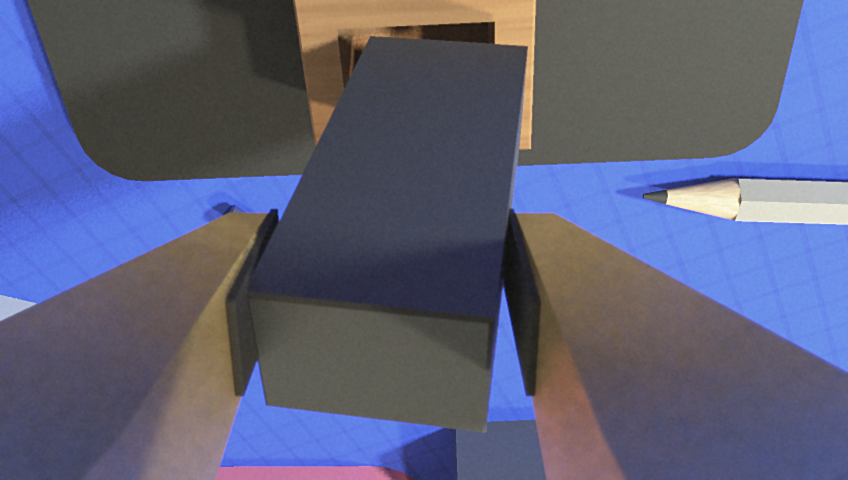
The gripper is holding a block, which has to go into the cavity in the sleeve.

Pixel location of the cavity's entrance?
[418, 76]
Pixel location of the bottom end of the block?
[447, 88]
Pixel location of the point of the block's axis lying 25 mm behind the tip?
[423, 177]
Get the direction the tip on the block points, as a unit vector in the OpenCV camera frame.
[0.15, -0.61, 0.78]
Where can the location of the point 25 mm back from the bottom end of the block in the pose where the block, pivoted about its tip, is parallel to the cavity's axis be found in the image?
[451, 176]
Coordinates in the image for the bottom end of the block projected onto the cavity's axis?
[418, 91]
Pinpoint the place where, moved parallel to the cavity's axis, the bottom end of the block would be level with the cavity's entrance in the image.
[447, 74]
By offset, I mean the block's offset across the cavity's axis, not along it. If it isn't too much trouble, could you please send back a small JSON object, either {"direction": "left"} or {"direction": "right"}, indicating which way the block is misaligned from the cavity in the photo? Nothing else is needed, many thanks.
{"direction": "right"}
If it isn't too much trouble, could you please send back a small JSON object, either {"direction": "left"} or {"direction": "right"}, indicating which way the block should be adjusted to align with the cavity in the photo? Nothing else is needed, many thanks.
{"direction": "left"}
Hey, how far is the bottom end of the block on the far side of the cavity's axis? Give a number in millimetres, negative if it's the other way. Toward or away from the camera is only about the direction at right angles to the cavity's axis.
0
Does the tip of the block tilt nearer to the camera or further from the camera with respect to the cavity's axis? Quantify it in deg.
1° nearer
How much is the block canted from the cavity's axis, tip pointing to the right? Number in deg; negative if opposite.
9
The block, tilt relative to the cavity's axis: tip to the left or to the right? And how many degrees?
9° right
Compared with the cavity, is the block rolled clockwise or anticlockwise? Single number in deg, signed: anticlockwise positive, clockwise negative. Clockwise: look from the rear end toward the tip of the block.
-3
